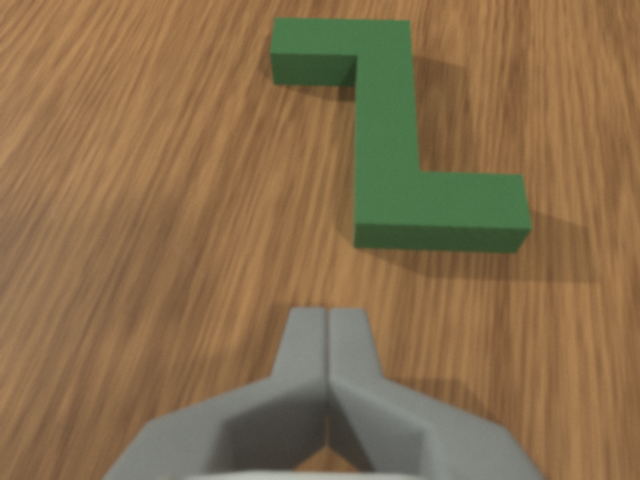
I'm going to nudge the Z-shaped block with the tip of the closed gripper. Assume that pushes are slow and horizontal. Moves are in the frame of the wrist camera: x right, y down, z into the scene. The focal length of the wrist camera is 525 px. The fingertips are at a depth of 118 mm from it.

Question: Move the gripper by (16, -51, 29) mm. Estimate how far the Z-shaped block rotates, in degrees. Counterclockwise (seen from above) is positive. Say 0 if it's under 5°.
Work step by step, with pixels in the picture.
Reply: The push goes from (328, 341) to (382, 138).
In the picture, it goes mostly up.
The center of mass is at (384, 124). Projected to the push's height, it's at (384, 119).
The push's line passes through the center of mass.
Pushing up, through the center of mass, slides it with almost no turn.
Answer: 0

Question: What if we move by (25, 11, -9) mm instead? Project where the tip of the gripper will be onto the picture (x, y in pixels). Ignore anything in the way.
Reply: (451, 402)
